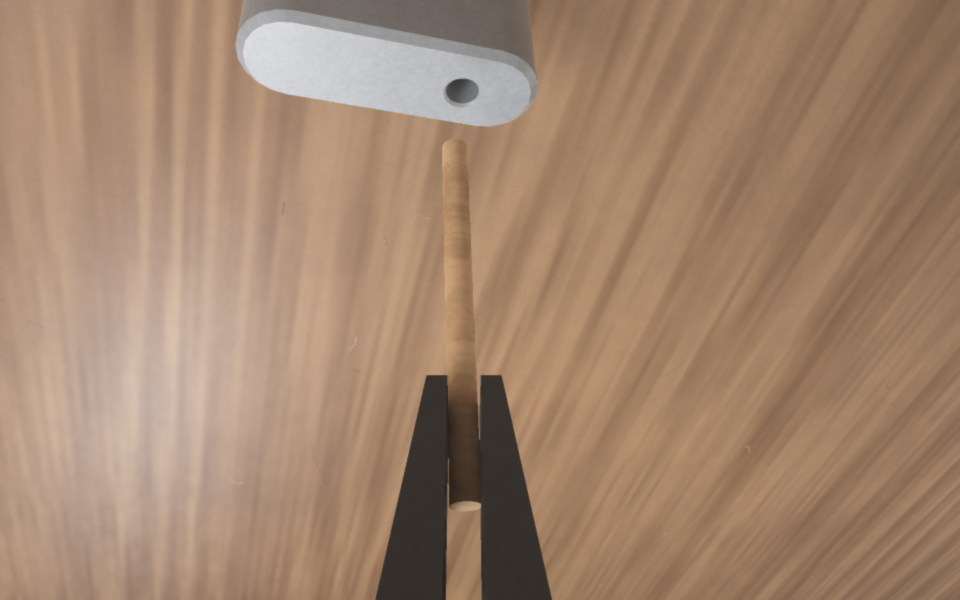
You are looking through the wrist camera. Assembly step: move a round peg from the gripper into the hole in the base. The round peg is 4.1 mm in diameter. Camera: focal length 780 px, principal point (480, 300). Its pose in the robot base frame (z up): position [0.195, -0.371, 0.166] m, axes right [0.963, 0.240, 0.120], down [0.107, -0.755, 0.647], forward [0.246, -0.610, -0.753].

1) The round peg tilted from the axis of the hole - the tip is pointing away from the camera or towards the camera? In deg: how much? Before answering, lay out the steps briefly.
Tip at (454, 147)
50 mm back along its center line: (463, 434)
If it were straight, that would be at (463, 434)
The difference has a component of 0.0 px away from the camera
At about 2.92 px/mm, that's 0.0 / 2.92 = 0.0 mm
Its back end leans asin(0.0 / 50) = 0° that way
So: 0°

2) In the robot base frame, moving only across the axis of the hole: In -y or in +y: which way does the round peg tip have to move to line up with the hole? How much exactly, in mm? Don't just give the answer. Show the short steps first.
Move right ≈ 1.7 mm, along [0.96, 0.25, 0.08]
Move away from the camera ≈ 1.4 mm, along [0.27, -0.92, -0.30]
y: 1.7 × 0.25 + 1.4 × -0.92 = -0.9 mm
So: -y, 0.9 mm

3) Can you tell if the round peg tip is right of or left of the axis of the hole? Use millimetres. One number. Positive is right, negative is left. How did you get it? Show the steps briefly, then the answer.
Tip at (454, 147), hole at (462, 93)
Gap along the axis ≈ 14.0 mm
Pushed straight in, it lands at (452, 87)
Its miss has a component of 9.5 px left
Scale that way ≈ 5.75 px/mm
Offset = 9.5 / 5.75 = 1.7 mm
So: -1.7

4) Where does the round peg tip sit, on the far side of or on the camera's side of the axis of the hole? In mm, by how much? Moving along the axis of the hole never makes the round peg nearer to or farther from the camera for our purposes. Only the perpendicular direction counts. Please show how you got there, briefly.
Tip at (454, 147), hole at (462, 93)
Gap along the axis ≈ 14.0 mm
Pushed straight in, it lands at (452, 87)
Its miss has a component of 6.0 px towards the camera
Scale that way ≈ 4.34 px/mm
Offset = 6.0 / 4.34 = 1.4 mm
So: camera's side, 1.4 mm

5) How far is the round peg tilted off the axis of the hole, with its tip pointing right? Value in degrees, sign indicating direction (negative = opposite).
0

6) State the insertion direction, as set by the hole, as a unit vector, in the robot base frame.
[0.00, 0.31, -0.95]

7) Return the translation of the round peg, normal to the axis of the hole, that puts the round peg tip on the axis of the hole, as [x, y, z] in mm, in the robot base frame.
[2.0, -0.8, -0.3]

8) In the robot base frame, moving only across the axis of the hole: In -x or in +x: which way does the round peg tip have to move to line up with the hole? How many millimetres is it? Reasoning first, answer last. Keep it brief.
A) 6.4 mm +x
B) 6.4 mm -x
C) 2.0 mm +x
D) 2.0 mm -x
Move right ≈ 1.7 mm, along [0.96, 0.25, 0.08]
Move away from the camera ≈ 1.4 mm, along [0.27, -0.92, -0.30]
x: 1.7 × 0.96 + 1.4 × 0.27 = 2.0 mm
So: C

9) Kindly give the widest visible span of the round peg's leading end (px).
25 px

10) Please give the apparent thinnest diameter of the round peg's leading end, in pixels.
17 px

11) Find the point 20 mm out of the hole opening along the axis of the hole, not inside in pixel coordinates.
(466, 181)

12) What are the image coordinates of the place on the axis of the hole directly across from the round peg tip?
(465, 153)
